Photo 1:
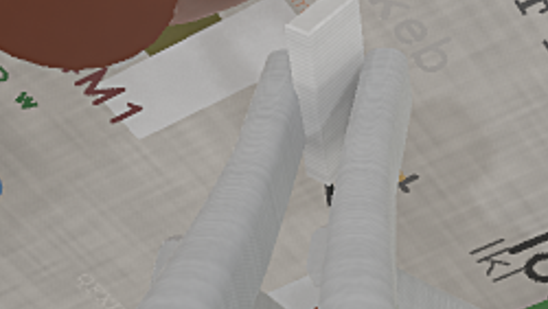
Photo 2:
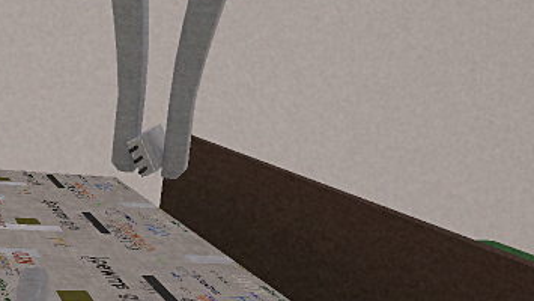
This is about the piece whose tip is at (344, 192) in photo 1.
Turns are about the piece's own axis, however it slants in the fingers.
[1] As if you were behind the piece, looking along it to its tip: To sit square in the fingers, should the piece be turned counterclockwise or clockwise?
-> counterclockwise
